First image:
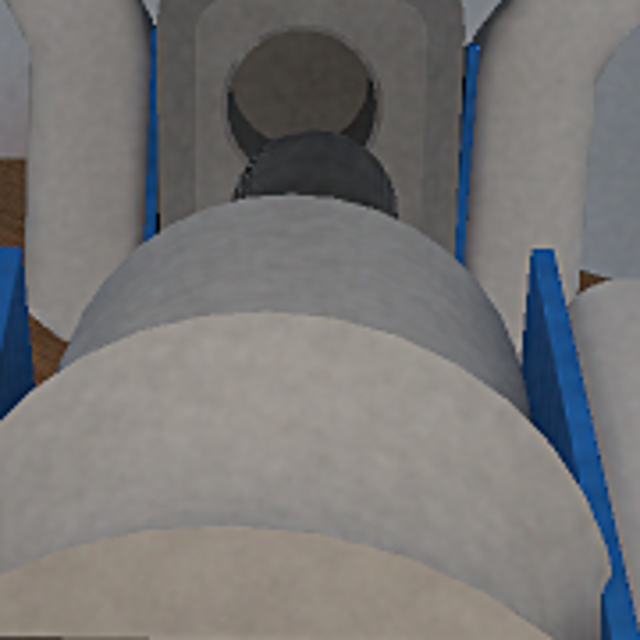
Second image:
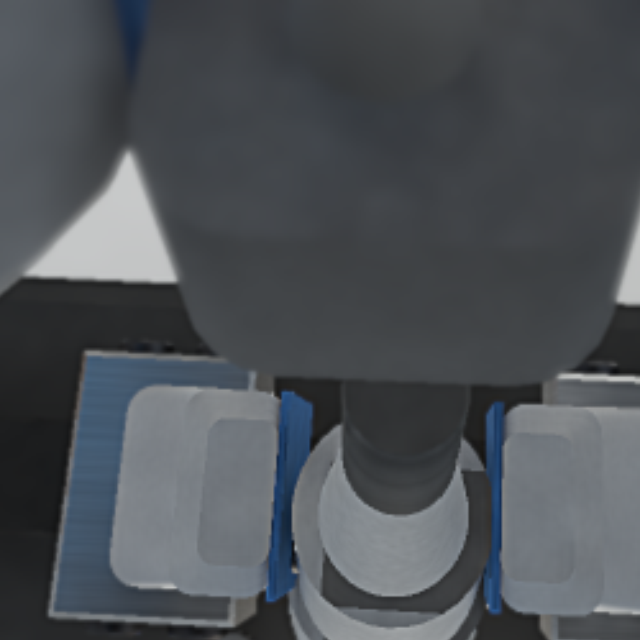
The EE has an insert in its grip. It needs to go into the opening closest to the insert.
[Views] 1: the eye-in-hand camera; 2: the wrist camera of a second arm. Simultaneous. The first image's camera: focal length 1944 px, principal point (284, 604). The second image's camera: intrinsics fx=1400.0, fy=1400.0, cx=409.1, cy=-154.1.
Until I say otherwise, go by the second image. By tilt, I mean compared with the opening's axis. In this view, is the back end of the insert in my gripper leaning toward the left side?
Yes

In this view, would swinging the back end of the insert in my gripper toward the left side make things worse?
Yes
